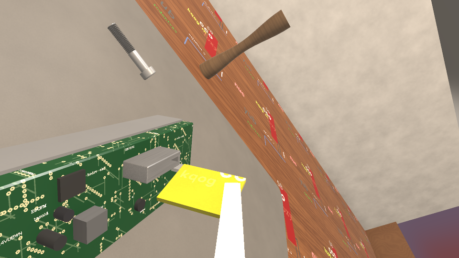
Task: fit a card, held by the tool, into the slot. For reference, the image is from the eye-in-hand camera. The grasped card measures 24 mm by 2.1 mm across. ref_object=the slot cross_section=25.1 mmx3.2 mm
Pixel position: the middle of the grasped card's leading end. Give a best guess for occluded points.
x=171, y=180
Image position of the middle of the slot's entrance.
x=165, y=165
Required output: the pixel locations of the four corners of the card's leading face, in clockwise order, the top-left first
x=183, y=163, x=184, y=167, x=156, y=200, x=156, y=197
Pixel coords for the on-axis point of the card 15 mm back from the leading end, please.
x=201, y=188
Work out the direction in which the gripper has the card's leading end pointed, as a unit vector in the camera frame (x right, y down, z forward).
[-0.94, -0.17, 0.30]
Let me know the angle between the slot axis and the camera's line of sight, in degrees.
61
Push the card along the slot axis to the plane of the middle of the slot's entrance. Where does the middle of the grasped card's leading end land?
x=150, y=175
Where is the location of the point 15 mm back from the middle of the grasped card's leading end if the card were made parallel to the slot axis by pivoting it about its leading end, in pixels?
x=201, y=188
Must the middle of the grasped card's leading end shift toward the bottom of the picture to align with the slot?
no
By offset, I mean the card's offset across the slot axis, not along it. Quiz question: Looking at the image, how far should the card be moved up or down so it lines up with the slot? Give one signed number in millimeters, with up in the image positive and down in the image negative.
+6.3 mm
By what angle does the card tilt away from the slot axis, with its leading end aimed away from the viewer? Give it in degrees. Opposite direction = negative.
0
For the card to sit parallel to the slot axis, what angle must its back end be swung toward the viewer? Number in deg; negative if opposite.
0
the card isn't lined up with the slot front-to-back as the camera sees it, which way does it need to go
back, away from the camera
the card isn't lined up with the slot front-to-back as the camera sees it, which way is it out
forward, toward the camera
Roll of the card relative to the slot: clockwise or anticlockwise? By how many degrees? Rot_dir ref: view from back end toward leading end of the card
18 degrees anticlockwise
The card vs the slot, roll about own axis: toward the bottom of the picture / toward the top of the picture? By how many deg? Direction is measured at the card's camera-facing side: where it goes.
18 degrees down
